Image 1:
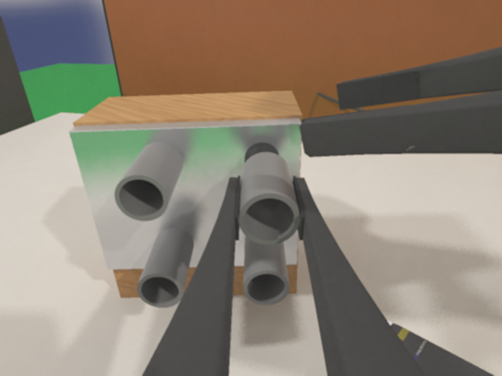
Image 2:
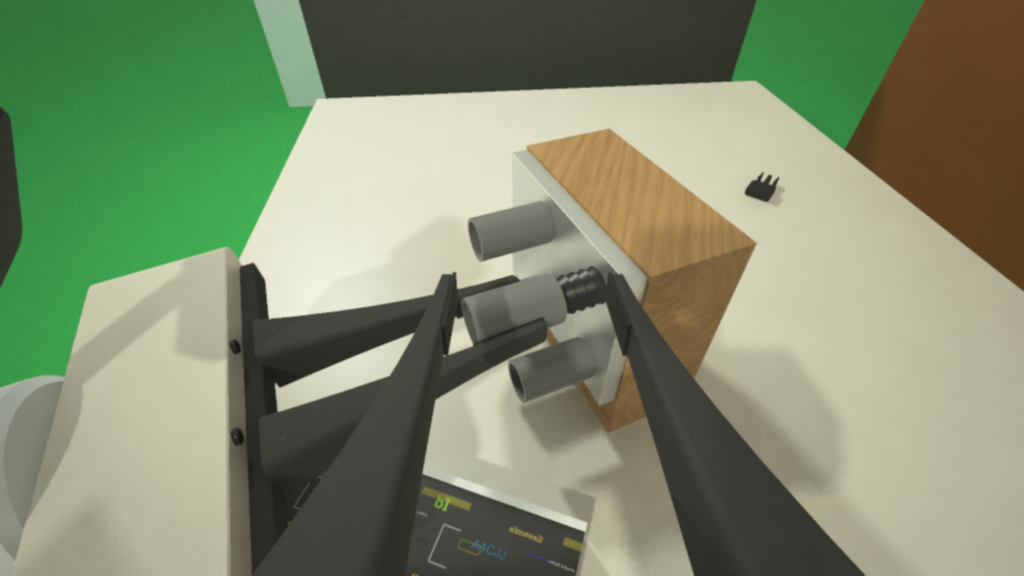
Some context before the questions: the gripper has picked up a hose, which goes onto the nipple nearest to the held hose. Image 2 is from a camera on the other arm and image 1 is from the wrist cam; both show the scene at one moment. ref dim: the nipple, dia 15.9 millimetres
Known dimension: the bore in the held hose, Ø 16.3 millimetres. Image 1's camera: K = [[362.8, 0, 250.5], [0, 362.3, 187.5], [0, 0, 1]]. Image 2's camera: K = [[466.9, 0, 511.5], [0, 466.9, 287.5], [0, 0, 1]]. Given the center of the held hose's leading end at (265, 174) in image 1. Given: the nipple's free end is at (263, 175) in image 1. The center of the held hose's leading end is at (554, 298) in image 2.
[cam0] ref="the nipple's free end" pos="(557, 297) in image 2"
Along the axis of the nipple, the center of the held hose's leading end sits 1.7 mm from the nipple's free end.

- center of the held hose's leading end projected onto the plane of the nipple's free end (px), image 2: (558, 297)
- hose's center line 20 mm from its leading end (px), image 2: (506, 313)
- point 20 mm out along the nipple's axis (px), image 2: (509, 312)

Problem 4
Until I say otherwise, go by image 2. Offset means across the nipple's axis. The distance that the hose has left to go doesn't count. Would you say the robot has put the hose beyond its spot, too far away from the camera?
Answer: No
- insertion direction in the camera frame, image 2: [0.92, -0.28, 0.28]

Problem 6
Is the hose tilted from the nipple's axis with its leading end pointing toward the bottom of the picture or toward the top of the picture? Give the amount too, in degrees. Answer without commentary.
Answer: 0.0°
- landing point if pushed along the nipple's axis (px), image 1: (265, 172)
